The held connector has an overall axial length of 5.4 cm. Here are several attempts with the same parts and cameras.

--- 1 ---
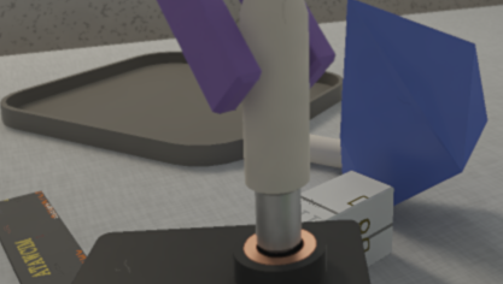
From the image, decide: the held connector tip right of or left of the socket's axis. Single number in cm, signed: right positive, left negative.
0.0
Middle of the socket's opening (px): (280, 245)
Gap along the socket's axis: 0.0 cm

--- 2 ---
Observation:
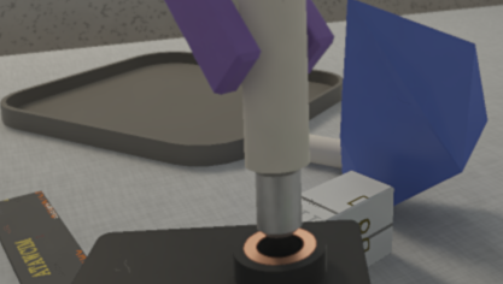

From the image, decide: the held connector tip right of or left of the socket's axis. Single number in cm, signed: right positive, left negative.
0.0
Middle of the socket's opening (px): (280, 245)
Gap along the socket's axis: 0.3 cm

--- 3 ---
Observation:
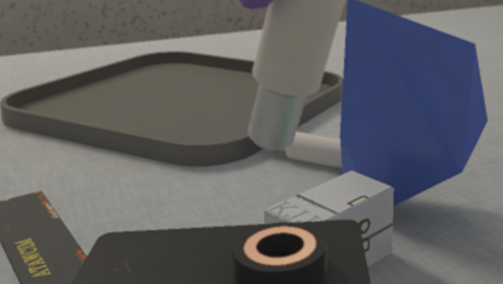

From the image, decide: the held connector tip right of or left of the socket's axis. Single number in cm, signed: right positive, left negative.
-0.2
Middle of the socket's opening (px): (280, 245)
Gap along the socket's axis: 2.2 cm

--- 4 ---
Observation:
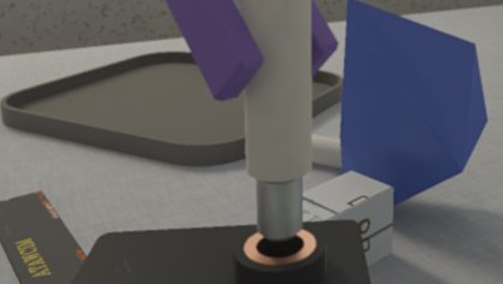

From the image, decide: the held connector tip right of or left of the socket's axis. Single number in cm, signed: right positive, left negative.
0.0
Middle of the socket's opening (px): (280, 245)
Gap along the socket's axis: 0.3 cm

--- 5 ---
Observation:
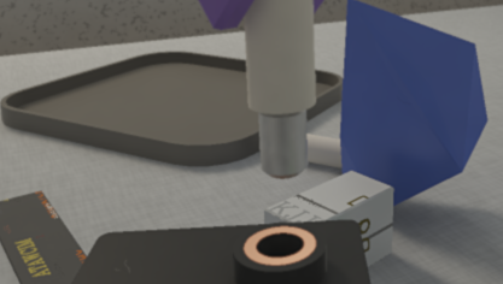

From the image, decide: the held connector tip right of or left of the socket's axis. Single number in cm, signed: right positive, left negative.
+0.1
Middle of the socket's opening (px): (280, 245)
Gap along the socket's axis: 1.6 cm

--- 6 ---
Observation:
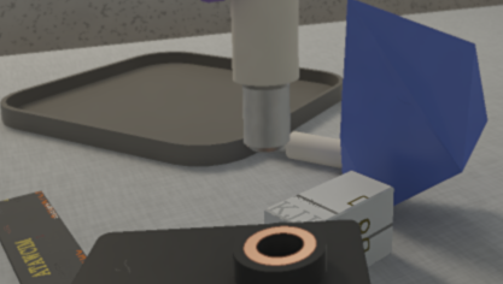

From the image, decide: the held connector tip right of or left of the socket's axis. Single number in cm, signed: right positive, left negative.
-0.2
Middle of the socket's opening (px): (280, 245)
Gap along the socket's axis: 2.0 cm

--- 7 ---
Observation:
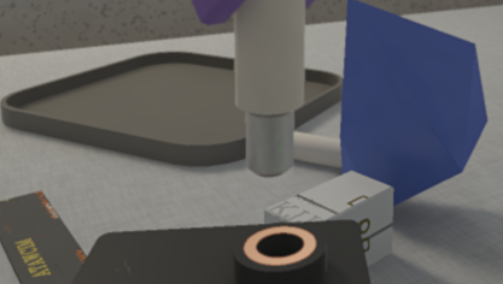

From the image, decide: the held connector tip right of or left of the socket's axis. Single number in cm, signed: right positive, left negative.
-0.2
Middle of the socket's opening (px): (280, 245)
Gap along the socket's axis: 1.7 cm

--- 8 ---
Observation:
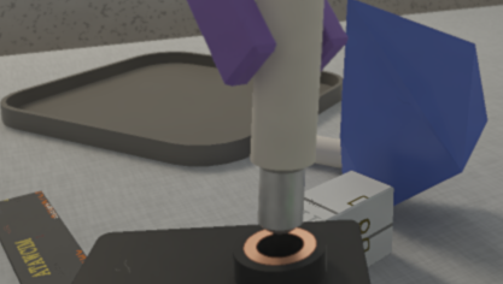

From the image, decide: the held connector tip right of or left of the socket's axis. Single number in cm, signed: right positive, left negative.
0.0
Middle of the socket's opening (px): (280, 245)
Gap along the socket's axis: 0.4 cm
